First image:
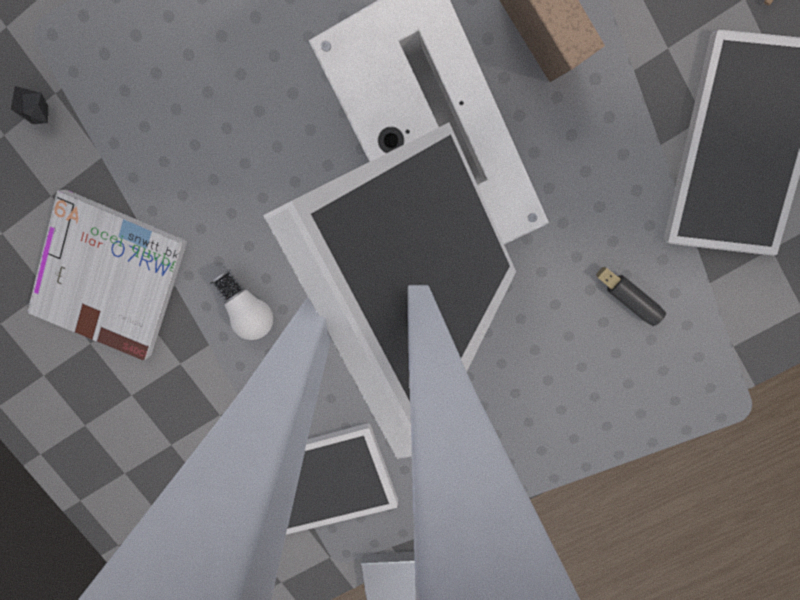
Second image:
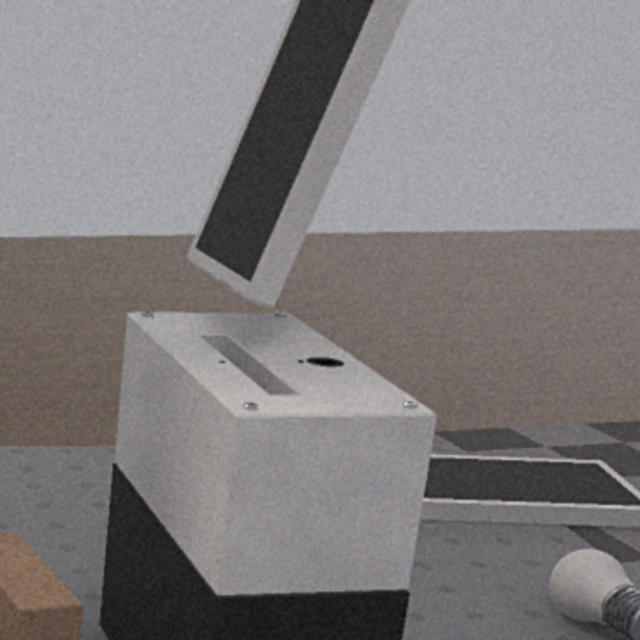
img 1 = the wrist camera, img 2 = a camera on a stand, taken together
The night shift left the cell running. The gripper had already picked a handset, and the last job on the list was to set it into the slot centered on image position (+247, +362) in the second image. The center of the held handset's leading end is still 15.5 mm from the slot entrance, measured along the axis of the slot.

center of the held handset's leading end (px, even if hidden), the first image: x=474, y=202
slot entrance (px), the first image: x=444, y=112
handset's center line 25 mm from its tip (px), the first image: x=458, y=220
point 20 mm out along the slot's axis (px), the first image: x=444, y=109
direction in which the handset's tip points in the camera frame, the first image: [0.35, -0.40, 0.85]
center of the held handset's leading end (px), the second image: x=226, y=283
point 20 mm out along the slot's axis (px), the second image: x=254, y=297
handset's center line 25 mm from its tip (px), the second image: x=258, y=209
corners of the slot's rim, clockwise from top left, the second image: x=198, y=333, x=226, y=333, x=301, y=394, x=271, y=395
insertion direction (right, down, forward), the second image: [-0.04, 0.93, 0.37]
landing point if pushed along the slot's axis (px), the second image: x=221, y=330
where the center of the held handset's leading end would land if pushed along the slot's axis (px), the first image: x=472, y=199
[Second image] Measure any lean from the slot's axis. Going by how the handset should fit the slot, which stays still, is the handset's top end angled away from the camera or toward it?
The top end is angled 8 degrees away from the camera.
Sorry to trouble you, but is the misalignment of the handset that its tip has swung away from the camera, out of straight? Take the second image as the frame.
No
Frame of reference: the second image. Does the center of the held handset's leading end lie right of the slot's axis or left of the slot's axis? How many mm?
9.0 mm left
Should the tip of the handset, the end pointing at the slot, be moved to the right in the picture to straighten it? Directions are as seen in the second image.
Yes
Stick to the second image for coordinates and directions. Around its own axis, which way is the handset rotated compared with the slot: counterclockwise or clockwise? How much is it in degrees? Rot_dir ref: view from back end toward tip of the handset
1° clockwise
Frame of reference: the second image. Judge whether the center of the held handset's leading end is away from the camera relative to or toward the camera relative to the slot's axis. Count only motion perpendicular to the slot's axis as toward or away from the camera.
away
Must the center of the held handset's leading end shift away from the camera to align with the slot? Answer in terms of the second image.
no
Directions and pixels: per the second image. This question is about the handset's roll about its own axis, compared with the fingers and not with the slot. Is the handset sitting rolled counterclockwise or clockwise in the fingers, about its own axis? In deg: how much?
28° counterclockwise
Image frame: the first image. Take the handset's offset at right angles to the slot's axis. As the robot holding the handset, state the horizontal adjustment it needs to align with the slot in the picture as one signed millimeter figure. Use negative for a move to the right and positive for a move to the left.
+13.1 mm
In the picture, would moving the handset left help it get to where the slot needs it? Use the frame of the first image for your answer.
Yes
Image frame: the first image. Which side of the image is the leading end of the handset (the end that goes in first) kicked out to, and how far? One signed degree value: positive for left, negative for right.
-16°
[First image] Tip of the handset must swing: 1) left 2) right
1
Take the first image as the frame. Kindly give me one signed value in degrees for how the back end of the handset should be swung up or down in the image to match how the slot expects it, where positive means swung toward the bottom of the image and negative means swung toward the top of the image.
-10°
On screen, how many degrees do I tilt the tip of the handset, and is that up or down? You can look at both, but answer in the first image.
10°, down
